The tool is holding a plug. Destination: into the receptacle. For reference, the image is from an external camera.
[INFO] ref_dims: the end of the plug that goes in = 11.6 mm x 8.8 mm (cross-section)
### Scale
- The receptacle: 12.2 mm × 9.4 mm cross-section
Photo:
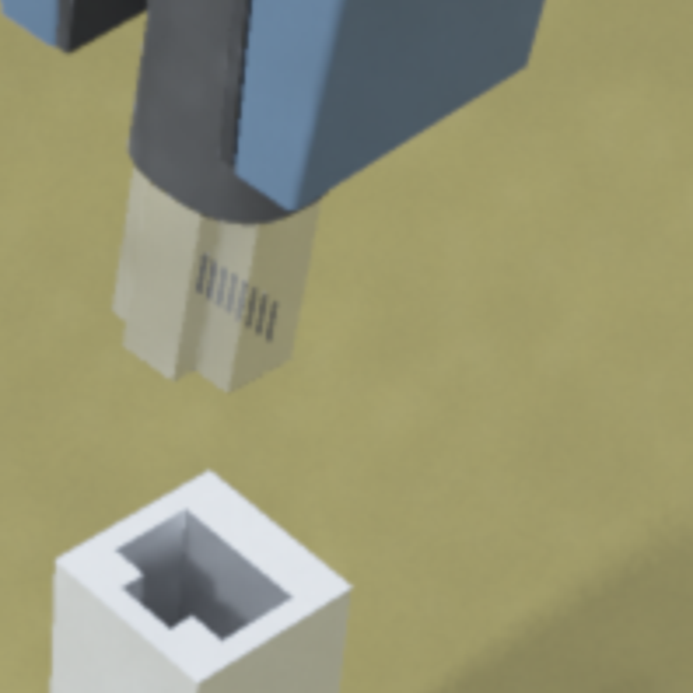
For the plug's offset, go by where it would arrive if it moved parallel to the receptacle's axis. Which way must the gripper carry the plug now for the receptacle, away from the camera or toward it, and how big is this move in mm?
Toward the camera, 3.6 mm.
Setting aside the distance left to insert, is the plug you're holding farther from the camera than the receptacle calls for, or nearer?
Farther
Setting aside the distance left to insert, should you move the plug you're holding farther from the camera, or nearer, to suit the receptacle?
Nearer
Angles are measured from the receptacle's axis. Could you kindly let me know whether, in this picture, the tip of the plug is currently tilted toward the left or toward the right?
The tip is tilted toward the left.
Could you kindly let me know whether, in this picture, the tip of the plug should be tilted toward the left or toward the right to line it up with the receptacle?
The tip should be tilted toward the right.
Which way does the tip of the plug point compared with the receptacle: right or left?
Left
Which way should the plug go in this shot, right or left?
It should go right.
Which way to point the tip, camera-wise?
Away from the camera.
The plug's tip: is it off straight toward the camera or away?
Toward, by 5°.
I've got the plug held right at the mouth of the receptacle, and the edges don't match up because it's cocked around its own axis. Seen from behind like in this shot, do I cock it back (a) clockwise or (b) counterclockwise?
a
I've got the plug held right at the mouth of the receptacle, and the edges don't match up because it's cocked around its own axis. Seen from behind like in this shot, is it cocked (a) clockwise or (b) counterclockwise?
b
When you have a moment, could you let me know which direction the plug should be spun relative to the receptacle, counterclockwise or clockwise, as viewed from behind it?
Clockwise
